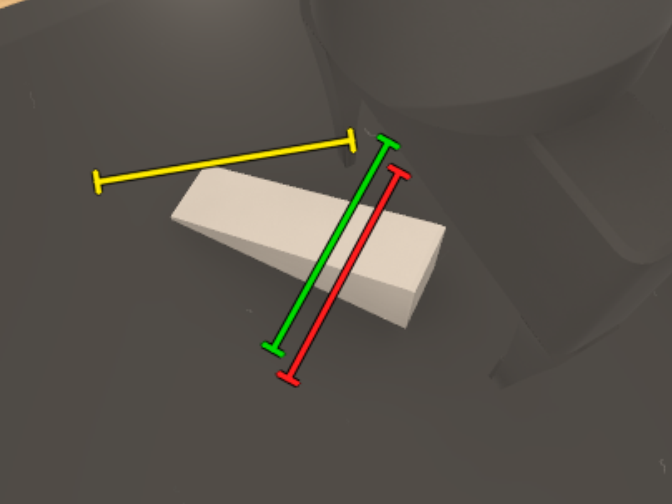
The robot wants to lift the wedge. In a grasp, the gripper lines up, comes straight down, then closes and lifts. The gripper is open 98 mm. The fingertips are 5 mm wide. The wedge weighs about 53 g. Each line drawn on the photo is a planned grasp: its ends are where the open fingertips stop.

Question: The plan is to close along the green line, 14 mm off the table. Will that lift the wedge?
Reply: Yes
